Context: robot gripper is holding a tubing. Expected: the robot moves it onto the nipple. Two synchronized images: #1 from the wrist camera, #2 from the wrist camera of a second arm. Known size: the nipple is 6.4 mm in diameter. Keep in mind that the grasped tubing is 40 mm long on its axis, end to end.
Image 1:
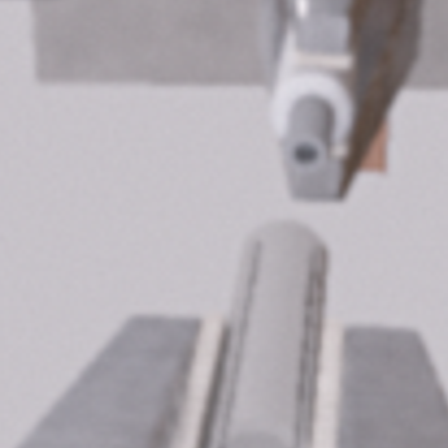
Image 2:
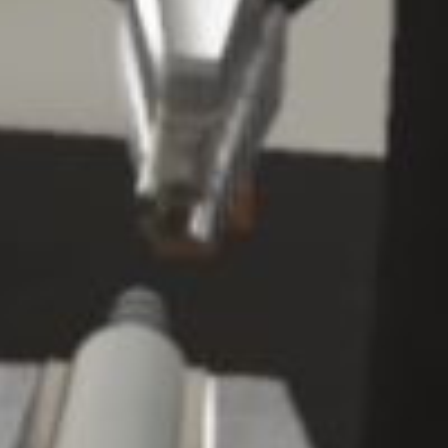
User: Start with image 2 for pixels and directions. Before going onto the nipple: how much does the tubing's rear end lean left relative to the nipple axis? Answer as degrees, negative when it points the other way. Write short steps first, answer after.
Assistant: Leading end at [172, 214]
30 mm back along its center line: [186, 136]
If it were straight, that would be at [183, 135]
The difference has a component of 3.3 px right
At about 7.21 px/mm, that's 3.3 / 7.21 = 0.5 mm
Its rear end leans asin(0.5 / 30) = 1° that way, so its leading end points left
Answer: -1
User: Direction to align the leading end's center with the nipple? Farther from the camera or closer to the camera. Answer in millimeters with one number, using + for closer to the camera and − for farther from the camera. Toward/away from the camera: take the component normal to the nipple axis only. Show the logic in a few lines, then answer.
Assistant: Image 2: leading end at [172, 214], nipple at [140, 311]
Image 1: leading end at [285, 256], nipple at [306, 153]
Let g be the gap along the axis, d the offset away from image 2's camera, and s the offset to the right in image 2
s ≈ 2.1 mm
In image 2 it looks 12.2 mm out along the axis: 0.43 g - 0.9 d + 0.01 s = 12.2
In image 1 it looks -0.6 mm across the axis (right is positive): 0.98 d + 0.2 s = -0.6
Solving: g = 26.1 mm, d = -1.0 mm
Answer: -1.0
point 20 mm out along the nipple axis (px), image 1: [297, 217]
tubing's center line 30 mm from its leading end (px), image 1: [265, 400]
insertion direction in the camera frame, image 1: [-0.02, -0.42, 0.91]
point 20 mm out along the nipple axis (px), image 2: [151, 239]
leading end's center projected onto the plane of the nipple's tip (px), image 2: [160, 305]
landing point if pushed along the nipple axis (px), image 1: [298, 169]
